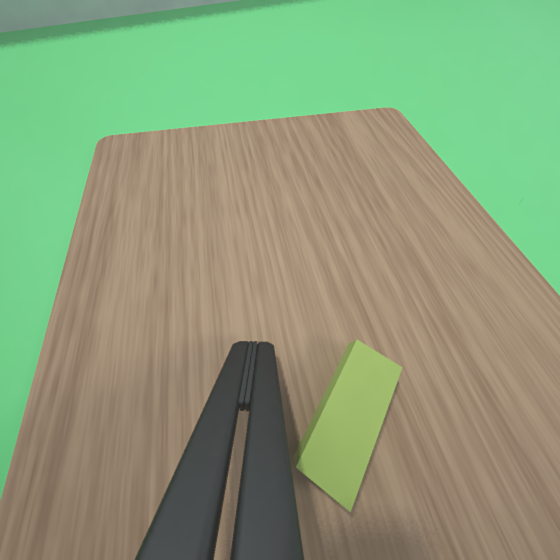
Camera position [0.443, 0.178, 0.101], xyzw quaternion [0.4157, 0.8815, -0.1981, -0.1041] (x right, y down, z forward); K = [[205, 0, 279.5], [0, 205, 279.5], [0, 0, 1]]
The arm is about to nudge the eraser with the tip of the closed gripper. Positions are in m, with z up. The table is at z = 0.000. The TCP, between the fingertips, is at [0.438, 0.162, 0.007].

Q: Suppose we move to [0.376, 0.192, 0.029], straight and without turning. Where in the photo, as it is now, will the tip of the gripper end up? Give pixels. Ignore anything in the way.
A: [405, 262]

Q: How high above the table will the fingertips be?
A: 0.029 m

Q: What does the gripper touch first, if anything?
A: Nothing
